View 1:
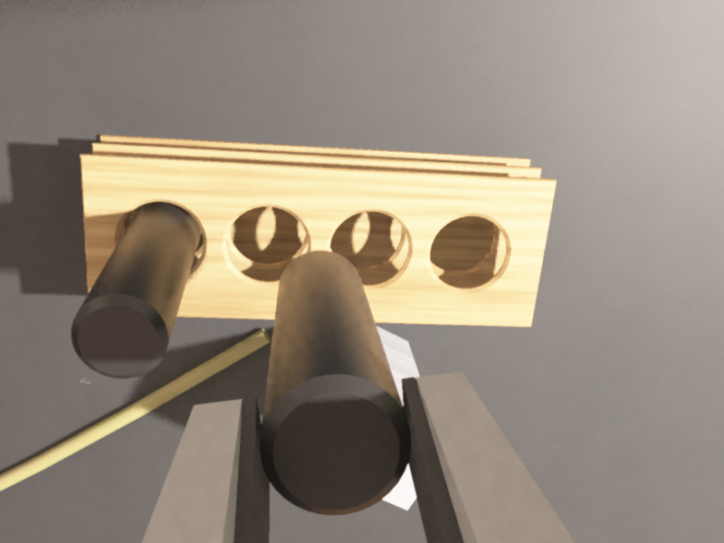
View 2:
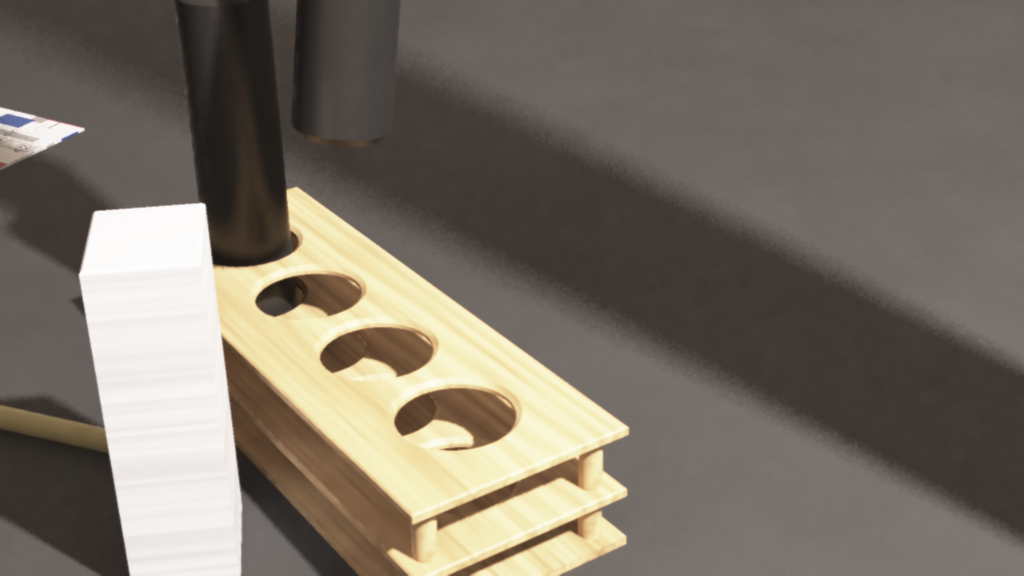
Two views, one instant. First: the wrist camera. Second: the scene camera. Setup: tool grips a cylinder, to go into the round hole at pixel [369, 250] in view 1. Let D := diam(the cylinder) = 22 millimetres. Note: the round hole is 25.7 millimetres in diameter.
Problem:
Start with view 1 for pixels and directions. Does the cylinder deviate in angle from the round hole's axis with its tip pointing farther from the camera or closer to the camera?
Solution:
farther
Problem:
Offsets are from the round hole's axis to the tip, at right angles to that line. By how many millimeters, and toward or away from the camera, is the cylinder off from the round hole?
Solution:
9.1 mm toward the camera.
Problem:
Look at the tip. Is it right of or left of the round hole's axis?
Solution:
left
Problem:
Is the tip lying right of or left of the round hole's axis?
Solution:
left
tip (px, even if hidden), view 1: x=320, y=289
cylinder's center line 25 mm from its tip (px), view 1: x=322, y=315
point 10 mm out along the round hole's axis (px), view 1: x=373, y=261
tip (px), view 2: x=341, y=134
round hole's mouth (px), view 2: x=376, y=347
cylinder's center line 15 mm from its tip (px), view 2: x=344, y=68
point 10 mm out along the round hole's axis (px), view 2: x=373, y=308
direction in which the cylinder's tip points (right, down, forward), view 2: [-0.10, 0.92, 0.37]
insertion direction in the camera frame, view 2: [0.02, 0.88, 0.47]
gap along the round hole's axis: 44.2 mm
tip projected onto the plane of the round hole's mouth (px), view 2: x=354, y=309
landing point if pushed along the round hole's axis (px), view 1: x=313, y=234
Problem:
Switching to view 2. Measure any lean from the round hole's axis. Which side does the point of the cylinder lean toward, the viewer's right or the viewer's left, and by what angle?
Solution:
The viewer's left, 7.2°
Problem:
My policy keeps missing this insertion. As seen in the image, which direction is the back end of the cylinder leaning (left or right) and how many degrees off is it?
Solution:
Right, 7.2 degrees
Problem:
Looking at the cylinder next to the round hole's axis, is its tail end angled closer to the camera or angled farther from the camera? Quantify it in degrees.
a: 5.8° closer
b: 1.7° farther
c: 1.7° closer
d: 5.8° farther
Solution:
d
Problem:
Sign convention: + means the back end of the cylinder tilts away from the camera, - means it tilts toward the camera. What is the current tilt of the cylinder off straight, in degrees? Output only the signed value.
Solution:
+5.8
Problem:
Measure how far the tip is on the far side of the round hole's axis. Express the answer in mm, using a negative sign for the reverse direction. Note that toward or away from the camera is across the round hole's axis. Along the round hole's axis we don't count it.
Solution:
18.1
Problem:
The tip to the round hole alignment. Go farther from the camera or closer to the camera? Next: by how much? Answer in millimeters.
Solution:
18.1 mm closer
